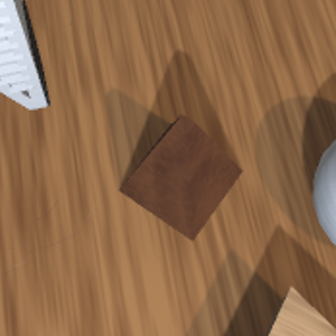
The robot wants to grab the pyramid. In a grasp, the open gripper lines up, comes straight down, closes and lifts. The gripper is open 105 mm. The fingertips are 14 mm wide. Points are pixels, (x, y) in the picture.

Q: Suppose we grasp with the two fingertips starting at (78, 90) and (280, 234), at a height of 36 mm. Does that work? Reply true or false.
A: true
